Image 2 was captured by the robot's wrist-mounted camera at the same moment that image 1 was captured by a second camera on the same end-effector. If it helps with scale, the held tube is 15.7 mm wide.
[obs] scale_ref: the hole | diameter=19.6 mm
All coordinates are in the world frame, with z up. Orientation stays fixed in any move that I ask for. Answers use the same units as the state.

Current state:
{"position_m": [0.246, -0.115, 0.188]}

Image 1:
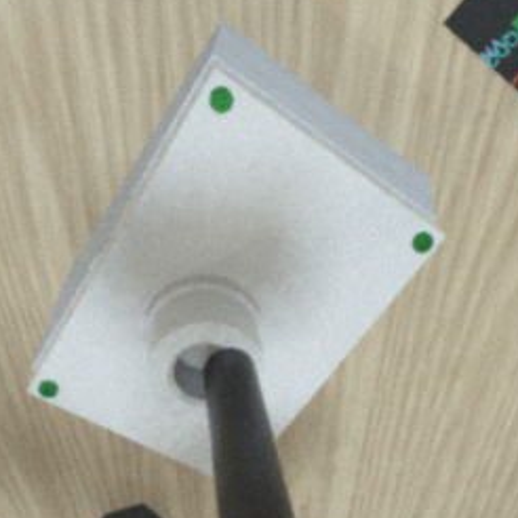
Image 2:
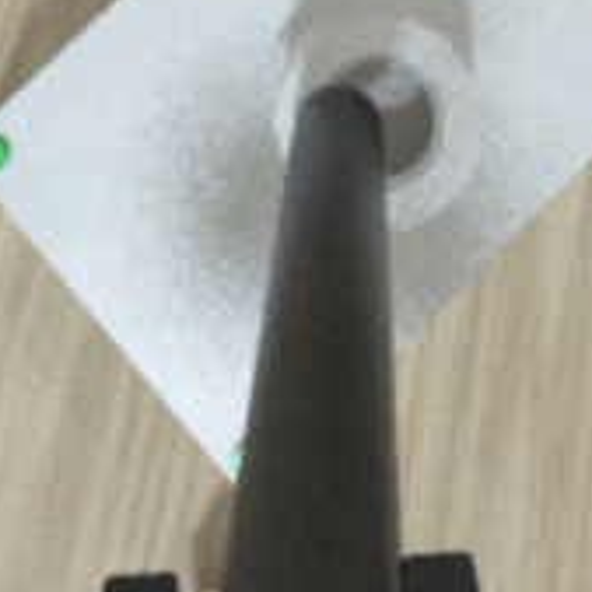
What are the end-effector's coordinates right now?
[0.246, -0.115, 0.188]
